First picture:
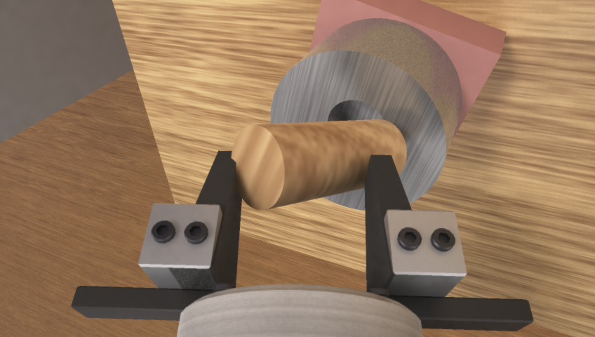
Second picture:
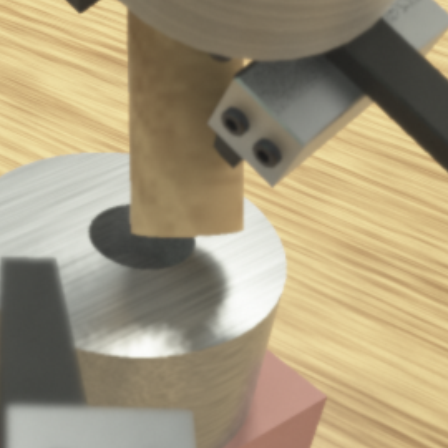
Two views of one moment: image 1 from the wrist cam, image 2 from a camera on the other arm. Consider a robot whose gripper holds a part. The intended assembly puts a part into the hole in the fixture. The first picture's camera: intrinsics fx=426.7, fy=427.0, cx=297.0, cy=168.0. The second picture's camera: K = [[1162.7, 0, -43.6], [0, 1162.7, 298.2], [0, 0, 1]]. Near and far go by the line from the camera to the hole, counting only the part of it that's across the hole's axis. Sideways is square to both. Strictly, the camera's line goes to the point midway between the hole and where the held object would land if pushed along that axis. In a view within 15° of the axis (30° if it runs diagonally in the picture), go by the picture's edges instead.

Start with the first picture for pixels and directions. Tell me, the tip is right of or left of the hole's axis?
Right

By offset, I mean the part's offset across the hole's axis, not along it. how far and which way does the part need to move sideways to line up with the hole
12 mm left

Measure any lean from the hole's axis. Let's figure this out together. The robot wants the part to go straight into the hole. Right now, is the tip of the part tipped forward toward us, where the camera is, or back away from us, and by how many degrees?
Back away from us, 11.6 degrees.

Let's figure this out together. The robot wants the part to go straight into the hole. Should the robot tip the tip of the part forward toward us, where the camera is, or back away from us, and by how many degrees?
Forward toward us, 11.6 degrees.

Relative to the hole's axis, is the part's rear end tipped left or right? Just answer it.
Left

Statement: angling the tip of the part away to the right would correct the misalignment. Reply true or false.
false

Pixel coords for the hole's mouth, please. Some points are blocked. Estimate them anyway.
(356, 128)

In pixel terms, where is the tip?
(378, 151)

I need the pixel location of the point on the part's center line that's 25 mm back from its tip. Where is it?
(335, 157)

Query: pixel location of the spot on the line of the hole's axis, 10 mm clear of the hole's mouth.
(347, 140)

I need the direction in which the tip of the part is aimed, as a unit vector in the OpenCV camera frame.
[0.72, -0.10, 0.68]

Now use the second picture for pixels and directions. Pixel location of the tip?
(187, 230)

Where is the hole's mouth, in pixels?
(141, 235)

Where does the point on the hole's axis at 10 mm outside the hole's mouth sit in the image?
(147, 201)

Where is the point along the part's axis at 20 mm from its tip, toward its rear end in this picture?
(186, 139)

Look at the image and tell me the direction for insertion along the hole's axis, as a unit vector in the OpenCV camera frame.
[-0.02, 0.75, 0.66]

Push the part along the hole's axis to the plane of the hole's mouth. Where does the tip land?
(180, 262)

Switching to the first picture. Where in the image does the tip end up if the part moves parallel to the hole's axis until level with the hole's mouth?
(385, 139)

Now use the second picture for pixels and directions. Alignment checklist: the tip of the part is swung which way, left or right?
right

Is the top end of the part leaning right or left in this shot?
Left.
